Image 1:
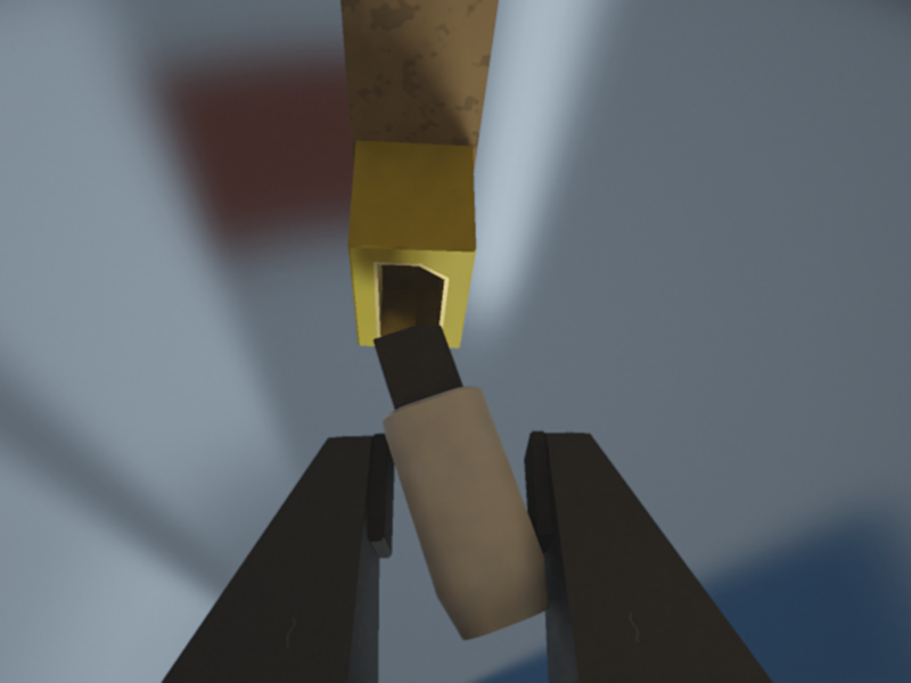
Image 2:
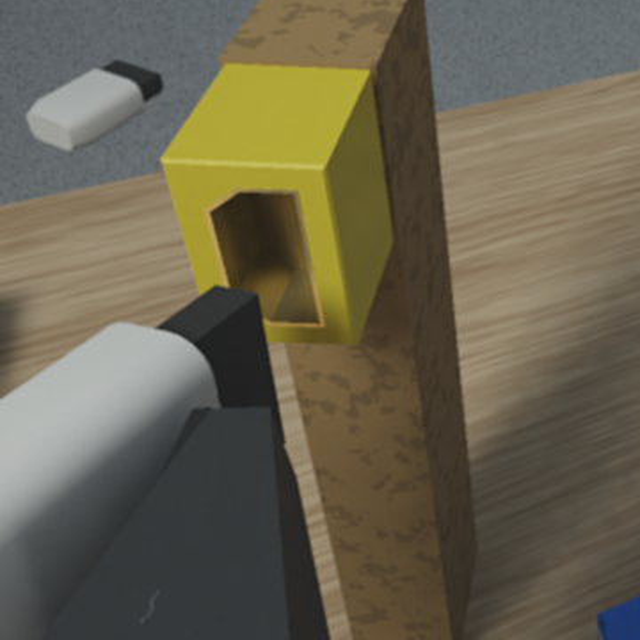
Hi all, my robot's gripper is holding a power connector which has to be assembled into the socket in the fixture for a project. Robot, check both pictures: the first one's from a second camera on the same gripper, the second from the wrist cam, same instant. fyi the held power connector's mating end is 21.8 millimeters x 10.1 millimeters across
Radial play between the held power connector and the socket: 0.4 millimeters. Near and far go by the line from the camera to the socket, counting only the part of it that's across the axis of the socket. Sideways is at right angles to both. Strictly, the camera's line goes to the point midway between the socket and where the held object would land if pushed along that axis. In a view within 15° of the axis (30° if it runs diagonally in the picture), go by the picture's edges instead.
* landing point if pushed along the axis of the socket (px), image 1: [411, 285]
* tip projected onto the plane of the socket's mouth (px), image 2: [271, 291]
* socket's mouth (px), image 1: [410, 304]
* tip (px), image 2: [239, 361]
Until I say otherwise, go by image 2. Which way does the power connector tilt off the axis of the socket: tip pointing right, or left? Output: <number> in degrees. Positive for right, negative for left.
+22
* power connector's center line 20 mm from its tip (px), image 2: [105, 472]
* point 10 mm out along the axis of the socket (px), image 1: [409, 355]
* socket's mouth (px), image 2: [264, 260]
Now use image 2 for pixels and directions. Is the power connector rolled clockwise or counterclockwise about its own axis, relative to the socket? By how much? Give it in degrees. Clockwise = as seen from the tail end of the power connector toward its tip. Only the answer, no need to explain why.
5 degrees counterclockwise
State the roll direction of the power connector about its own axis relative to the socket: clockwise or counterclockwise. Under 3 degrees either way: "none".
counterclockwise
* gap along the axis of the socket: 12 mm
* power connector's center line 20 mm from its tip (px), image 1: [452, 474]
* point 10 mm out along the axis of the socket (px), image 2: [237, 317]
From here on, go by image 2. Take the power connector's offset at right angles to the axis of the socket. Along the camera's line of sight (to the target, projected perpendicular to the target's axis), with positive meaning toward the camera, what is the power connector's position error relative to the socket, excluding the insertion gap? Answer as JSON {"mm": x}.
{"mm": -5}
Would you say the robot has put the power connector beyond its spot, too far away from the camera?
Yes
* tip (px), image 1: [410, 350]
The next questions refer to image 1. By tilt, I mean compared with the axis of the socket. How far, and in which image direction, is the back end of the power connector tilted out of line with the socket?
19° to the right
